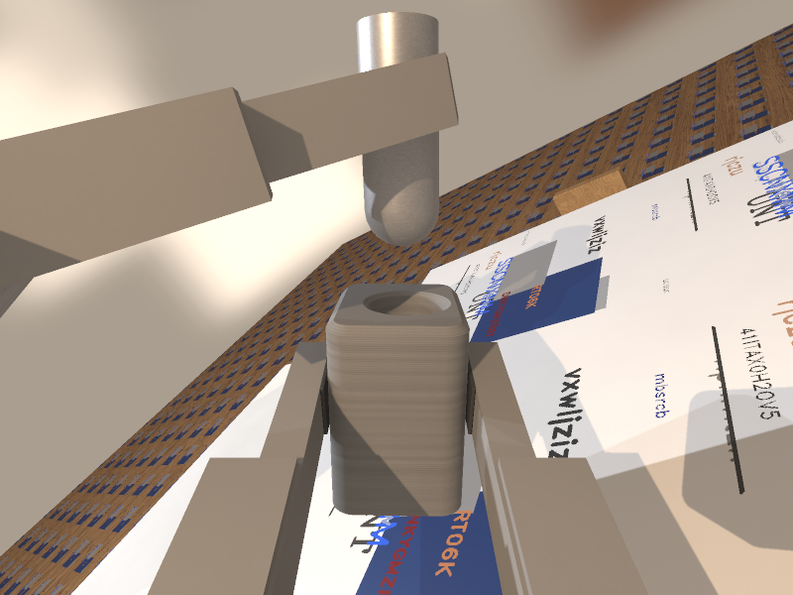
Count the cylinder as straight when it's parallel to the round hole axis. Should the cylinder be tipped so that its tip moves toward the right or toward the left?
Its tip should move toward the left.

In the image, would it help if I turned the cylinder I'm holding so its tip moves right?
No

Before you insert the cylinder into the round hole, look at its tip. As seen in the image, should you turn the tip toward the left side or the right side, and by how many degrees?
The left side, 2 degrees

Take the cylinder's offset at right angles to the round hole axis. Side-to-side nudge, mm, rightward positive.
1.5 mm

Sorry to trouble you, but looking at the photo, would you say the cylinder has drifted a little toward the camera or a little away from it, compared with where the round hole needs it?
toward

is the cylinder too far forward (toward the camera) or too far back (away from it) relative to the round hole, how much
too far forward, 2.4 mm

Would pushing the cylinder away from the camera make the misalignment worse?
No
